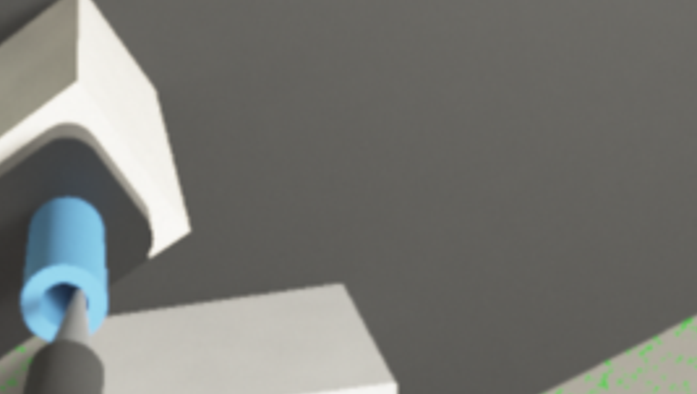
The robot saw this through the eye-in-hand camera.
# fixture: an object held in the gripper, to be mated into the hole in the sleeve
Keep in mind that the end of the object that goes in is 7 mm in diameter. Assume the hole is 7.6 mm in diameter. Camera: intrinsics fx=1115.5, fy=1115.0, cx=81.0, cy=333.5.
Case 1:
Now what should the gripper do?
Tilt the object's back end 4.0° right, pivoting on its tip. Shift the object 2.4 mm left and 3.4 mm away from the camera. Then push it straight in.
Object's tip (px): [80, 293]
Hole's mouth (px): [64, 304]
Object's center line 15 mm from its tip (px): [72, 338]
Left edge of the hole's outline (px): [39, 304]
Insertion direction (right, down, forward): [0.00, -0.44, 0.90]
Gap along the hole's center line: 3.3 mm
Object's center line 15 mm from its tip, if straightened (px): [80, 337]
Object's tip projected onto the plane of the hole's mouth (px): [80, 284]
